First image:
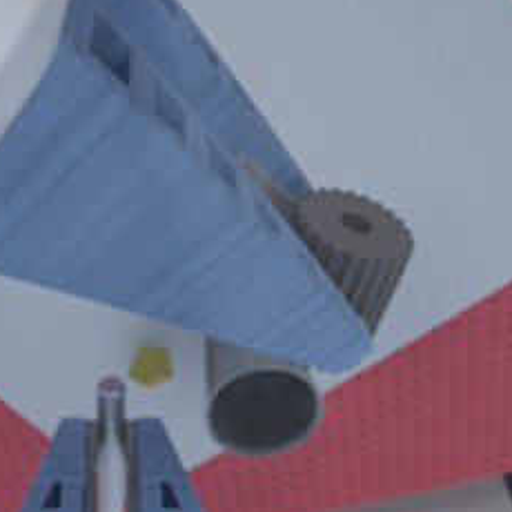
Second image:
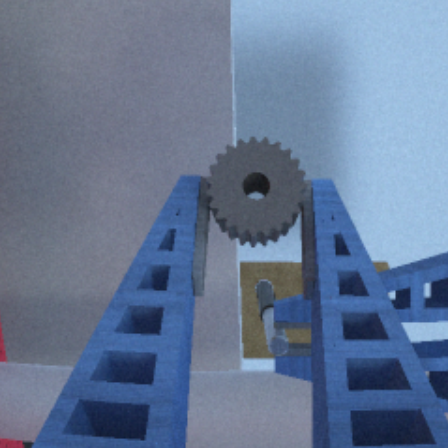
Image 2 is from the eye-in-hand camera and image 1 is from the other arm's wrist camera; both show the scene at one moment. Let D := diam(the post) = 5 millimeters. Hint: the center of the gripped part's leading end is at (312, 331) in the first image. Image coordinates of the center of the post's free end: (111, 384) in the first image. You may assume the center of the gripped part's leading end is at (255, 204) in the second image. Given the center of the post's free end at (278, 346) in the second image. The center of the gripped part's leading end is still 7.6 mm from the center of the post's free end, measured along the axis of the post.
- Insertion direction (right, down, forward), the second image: [-0.03, 0.07, 1.00]
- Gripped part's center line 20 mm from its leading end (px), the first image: (350, 236)
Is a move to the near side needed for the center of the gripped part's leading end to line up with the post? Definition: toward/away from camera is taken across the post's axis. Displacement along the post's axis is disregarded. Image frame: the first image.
Yes
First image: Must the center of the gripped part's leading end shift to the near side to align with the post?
Yes
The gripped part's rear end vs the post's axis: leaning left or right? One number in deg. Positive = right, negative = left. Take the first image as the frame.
8
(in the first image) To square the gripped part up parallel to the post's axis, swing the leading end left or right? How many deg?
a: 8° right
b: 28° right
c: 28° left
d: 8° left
a
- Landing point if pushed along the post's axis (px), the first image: (304, 363)
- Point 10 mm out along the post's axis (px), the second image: (280, 354)
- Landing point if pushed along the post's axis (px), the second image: (255, 204)
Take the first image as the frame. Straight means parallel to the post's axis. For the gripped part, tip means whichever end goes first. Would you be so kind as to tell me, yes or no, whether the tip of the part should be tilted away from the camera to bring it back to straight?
Yes
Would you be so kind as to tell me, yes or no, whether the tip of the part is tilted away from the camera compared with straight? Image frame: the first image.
No
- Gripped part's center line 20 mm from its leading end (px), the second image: (256, 188)
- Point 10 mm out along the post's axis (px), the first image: (111, 340)
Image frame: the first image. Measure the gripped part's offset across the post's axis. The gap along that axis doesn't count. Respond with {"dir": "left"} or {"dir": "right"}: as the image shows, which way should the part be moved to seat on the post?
{"dir": "left"}
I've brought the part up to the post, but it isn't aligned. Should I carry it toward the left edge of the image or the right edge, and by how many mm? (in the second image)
The right edge, 5.5 mm
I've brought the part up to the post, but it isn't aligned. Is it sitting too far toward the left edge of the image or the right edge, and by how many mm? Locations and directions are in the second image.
The left edge, 5.5 mm
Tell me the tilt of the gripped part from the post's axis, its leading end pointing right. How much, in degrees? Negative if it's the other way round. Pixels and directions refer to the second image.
1
